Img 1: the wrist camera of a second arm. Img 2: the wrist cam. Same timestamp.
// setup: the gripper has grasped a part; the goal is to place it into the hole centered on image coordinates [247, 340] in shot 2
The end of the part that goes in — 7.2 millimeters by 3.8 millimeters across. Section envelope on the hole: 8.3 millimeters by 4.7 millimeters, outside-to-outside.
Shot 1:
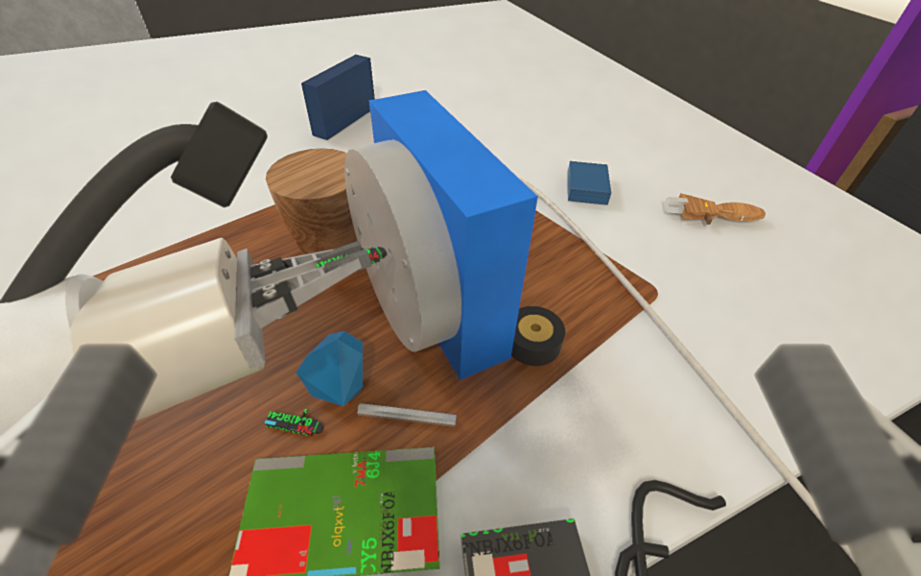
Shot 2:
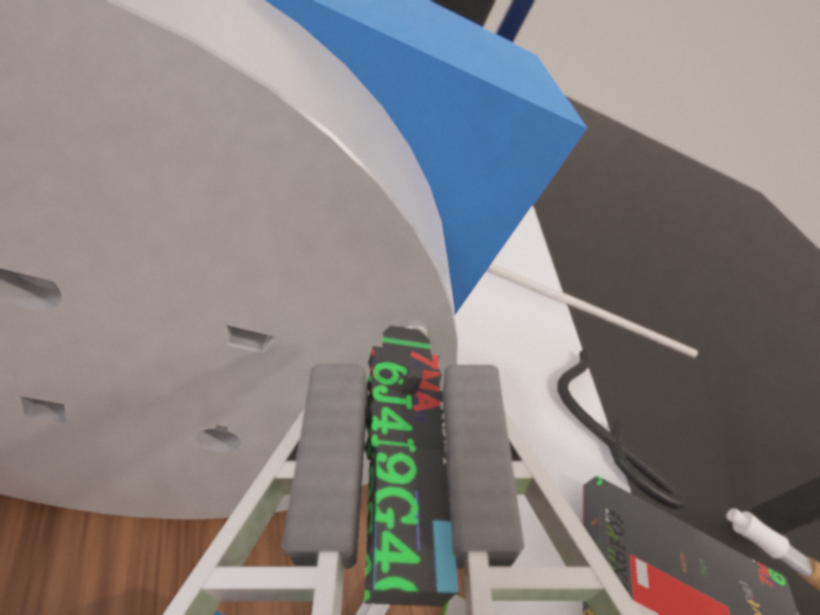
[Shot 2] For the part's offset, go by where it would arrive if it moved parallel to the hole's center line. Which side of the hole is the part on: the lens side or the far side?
the lens side

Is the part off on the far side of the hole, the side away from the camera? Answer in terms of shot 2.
No

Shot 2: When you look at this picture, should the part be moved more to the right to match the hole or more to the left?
left

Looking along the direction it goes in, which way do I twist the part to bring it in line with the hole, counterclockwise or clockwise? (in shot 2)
Twist it 9° clockwise.
